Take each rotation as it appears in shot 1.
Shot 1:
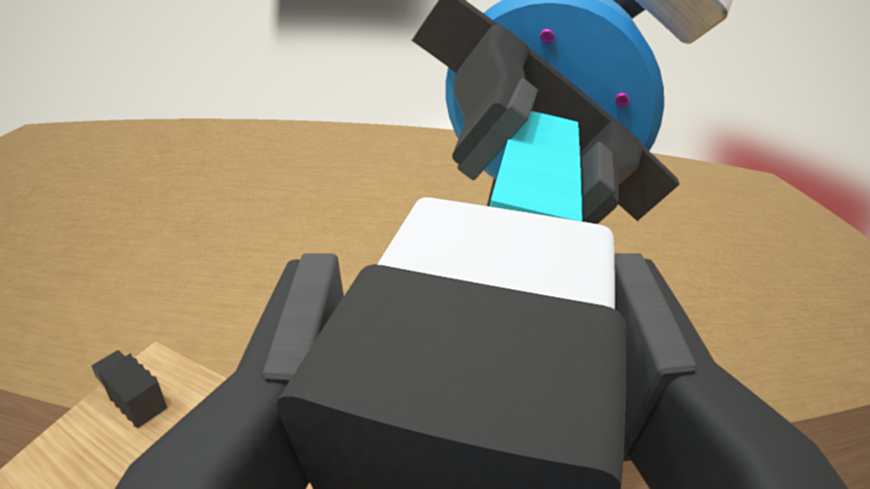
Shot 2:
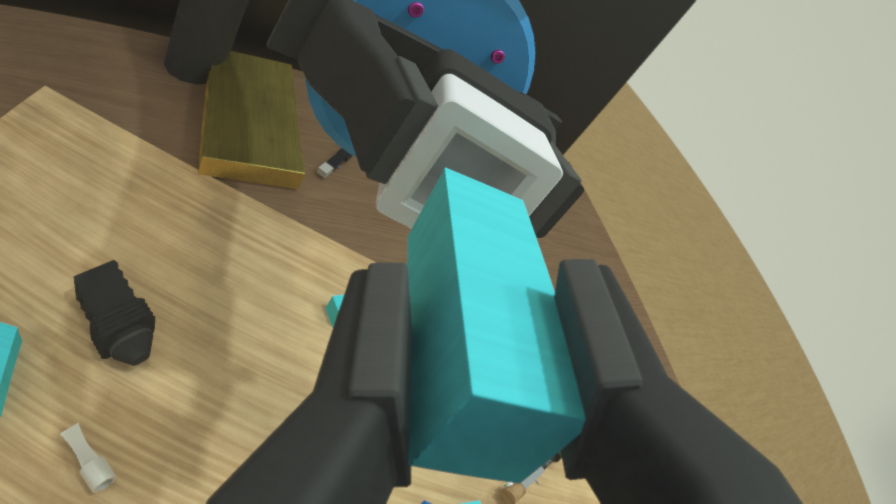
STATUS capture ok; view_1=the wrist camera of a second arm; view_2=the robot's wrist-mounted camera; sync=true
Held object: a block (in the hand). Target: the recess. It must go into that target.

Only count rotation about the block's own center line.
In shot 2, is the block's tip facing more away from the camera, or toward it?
away
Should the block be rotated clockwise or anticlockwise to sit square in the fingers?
clockwise
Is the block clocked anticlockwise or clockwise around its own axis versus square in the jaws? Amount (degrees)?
anticlockwise, 27°
